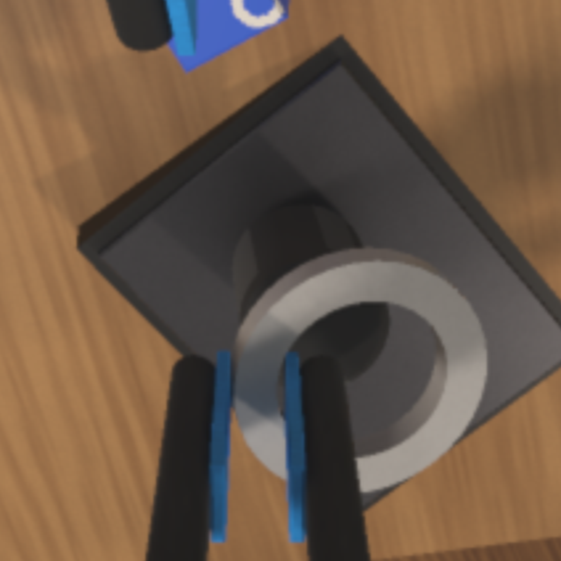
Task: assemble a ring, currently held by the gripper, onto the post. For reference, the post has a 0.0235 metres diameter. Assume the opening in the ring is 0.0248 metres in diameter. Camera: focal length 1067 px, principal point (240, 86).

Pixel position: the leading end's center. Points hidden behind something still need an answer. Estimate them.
(353, 364)
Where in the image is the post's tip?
(317, 332)
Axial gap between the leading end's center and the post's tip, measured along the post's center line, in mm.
12.3 mm
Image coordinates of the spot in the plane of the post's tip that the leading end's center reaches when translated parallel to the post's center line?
(339, 321)
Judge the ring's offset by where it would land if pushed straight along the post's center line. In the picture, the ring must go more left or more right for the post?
More left
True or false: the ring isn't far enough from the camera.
True
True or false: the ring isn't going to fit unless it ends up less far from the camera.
False
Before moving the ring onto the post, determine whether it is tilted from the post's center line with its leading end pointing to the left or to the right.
Left
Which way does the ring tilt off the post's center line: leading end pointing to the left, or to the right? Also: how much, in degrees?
Left, 6°
